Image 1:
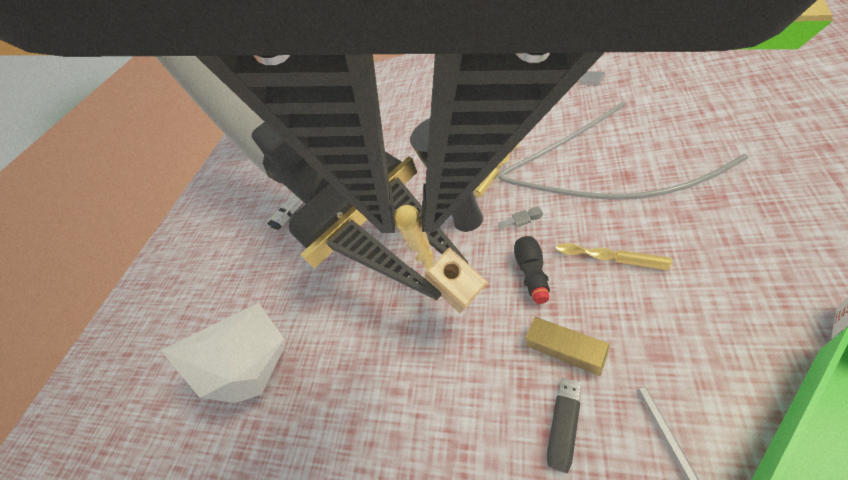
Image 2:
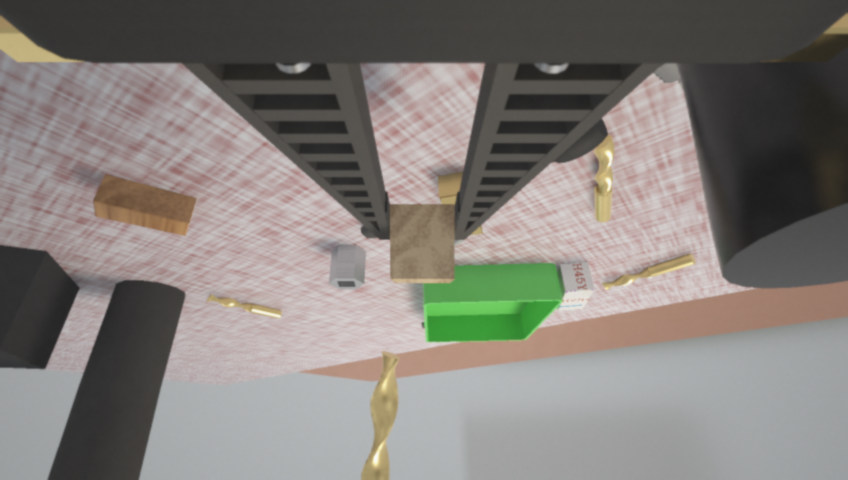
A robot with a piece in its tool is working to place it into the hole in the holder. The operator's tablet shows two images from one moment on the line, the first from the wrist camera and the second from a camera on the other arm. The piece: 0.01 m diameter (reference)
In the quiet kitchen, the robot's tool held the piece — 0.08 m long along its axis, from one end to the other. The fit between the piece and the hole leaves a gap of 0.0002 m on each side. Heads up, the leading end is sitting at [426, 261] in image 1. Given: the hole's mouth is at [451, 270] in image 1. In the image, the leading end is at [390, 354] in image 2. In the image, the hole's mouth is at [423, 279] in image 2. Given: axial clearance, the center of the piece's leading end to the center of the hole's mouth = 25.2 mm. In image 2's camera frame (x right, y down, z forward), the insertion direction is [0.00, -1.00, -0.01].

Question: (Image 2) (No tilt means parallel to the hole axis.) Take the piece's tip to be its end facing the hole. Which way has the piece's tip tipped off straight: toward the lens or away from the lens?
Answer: Away from the lens, by 3.5°.
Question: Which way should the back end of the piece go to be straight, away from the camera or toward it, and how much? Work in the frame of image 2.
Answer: Away from the camera, 3.5 degrees.
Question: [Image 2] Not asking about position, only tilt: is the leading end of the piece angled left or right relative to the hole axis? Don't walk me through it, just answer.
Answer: right
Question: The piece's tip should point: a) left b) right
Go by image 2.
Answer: a
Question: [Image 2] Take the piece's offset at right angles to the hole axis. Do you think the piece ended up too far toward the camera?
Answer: Yes
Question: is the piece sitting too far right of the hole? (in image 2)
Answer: no
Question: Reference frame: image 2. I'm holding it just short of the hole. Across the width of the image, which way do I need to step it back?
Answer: To the right.
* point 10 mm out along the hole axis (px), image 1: [453, 267]
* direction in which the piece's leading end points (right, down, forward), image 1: [0.10, 0.27, 0.96]
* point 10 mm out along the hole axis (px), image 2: [423, 305]
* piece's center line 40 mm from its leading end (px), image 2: [376, 470]
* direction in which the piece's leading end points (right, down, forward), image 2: [0.12, -0.99, 0.05]
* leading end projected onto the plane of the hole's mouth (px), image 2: [390, 283]
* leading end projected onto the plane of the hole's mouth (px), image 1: [424, 270]
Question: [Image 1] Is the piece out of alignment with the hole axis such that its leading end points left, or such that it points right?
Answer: right
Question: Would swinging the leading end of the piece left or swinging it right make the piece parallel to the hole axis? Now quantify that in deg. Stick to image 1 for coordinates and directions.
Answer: left, 7.5°
